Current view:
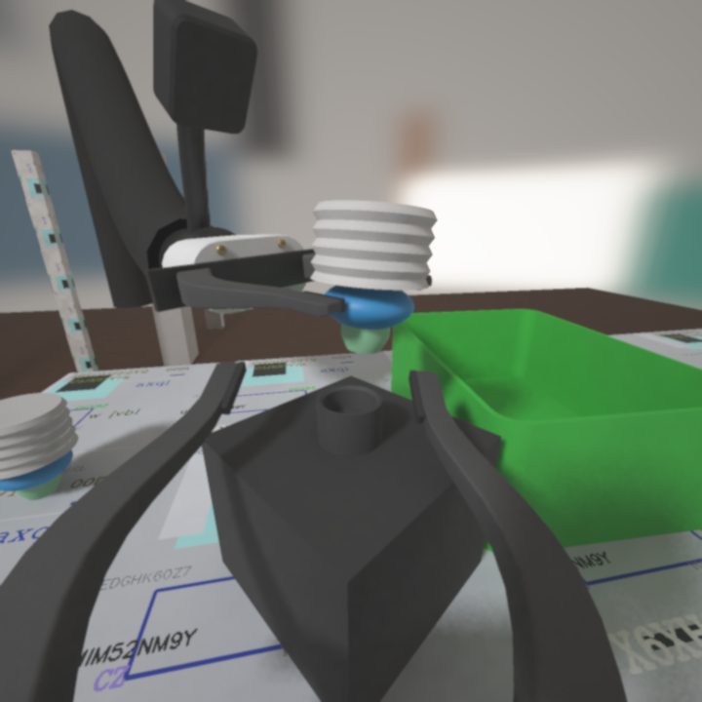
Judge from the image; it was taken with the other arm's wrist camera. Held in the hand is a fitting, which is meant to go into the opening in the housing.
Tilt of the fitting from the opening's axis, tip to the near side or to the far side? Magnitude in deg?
Near side, 3 degrees
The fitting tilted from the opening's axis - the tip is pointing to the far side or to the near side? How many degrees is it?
Near side, 3 degrees
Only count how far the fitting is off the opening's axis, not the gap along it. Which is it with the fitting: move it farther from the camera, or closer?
Move it closer to the camera, 16.0 mm.
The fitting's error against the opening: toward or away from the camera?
Away
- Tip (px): (363, 348)
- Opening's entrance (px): (349, 398)
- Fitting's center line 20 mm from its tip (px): (368, 294)
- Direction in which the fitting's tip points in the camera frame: [-0.07, 0.95, 0.29]
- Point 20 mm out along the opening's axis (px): (348, 342)
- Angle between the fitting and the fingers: 92 degrees
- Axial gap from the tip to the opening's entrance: 0.0123 m
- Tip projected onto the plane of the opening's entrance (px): (363, 378)
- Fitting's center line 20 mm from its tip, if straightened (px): (364, 294)
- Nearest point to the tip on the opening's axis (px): (349, 364)
